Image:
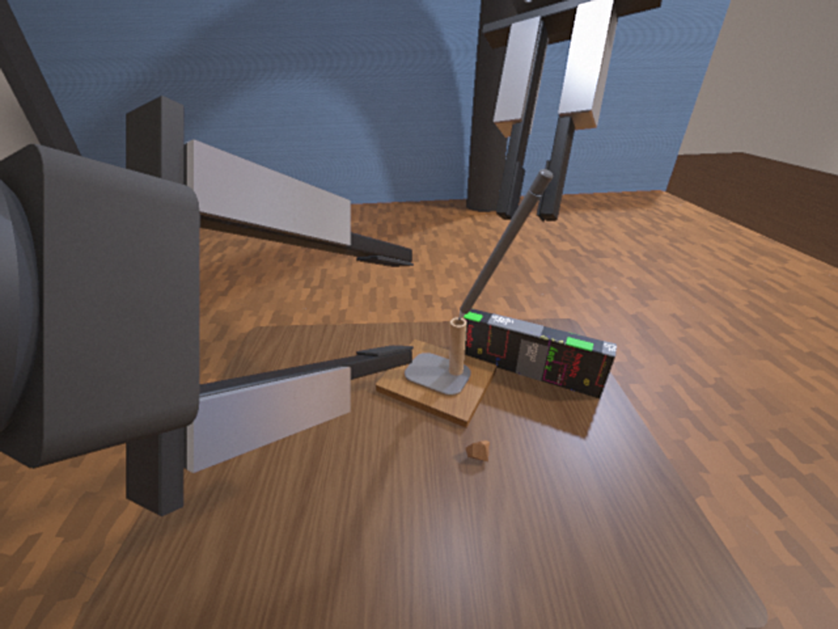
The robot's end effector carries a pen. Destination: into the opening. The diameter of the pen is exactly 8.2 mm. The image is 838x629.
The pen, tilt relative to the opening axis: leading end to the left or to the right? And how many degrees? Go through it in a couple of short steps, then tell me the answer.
Leading end at x=458, y=319
50 mm back along its center line: x=485, y=274
If it were straight, that would be at x=461, y=263
The difference has a component of 24.1 px to the right
At about 1.4 px/mm, that's 24.1 / 1.4 = 17.2 mm
Its back end leans asin(17.2 / 50) = 20° that way, so its leading end points to the left
Answer: 20° left

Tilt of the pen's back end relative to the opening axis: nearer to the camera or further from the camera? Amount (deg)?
11° nearer

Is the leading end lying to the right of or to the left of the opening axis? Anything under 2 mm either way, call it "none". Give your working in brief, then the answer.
Leading end at x=458, y=319, opening at x=458, y=322
Gap along the axis ≈ 3.4 mm
Pushed straight in, it lands at x=458, y=322
Its miss has a component of 0.2 px to the right
Scale that way ≈ 1.25 px/mm
Offset = 0.2 / 1.25 = 0.2 mm
Answer: none
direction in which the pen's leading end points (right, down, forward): [-0.30, 0.66, 0.69]
